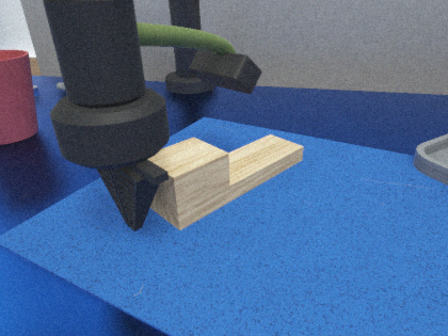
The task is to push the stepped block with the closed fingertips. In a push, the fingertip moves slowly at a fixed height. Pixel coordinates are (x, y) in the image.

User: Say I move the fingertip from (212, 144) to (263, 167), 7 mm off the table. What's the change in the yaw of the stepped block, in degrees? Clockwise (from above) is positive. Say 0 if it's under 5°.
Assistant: 30
